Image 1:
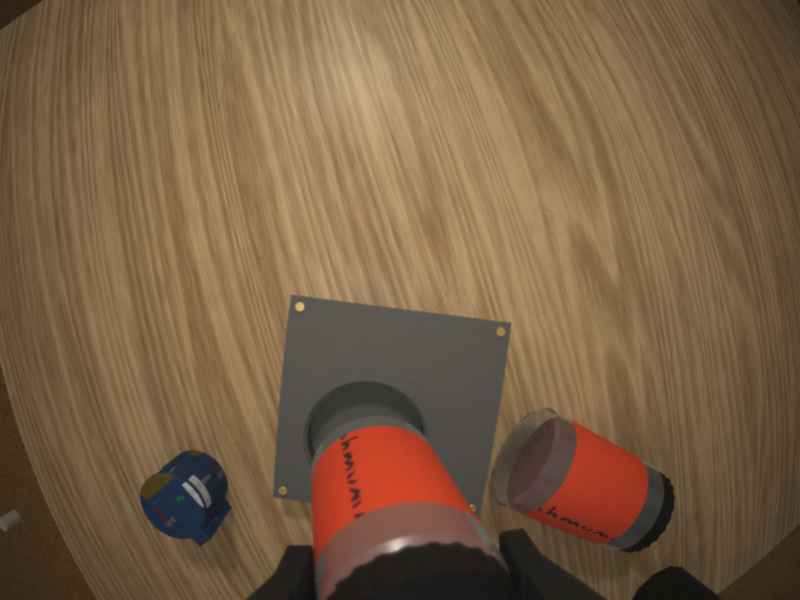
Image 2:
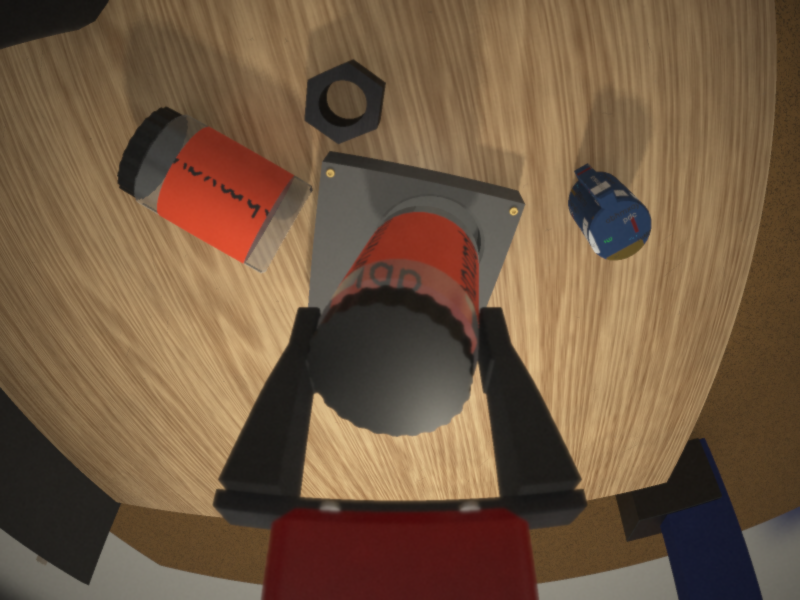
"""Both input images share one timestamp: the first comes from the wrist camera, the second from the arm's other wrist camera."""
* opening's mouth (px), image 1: (366, 442)
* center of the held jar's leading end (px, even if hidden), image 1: (373, 470)
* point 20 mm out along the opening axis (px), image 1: (365, 455)
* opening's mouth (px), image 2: (428, 245)
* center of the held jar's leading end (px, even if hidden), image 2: (423, 257)
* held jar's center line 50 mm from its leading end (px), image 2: (410, 302)
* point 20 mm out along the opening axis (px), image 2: (429, 263)
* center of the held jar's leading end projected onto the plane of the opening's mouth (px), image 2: (424, 236)
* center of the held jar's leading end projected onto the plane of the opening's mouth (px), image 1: (372, 453)
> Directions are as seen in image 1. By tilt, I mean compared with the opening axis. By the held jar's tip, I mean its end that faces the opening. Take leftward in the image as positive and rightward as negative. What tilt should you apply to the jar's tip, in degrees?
-7°
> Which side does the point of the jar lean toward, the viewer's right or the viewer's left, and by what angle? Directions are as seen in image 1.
The viewer's left, 7°
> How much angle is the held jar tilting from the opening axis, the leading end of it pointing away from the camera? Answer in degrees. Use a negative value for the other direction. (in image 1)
-8
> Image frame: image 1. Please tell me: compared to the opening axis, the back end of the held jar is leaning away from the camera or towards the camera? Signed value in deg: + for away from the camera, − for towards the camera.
8
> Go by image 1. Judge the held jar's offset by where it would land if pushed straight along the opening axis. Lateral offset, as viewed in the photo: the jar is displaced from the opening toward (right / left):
Right
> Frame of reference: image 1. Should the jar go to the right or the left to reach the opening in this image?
The left
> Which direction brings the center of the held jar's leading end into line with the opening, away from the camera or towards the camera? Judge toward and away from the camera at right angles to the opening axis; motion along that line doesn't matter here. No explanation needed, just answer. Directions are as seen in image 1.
towards
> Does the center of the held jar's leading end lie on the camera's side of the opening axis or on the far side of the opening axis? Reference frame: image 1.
far side
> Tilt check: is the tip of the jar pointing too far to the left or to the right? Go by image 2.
right
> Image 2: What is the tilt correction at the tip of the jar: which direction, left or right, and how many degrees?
Left, 6°
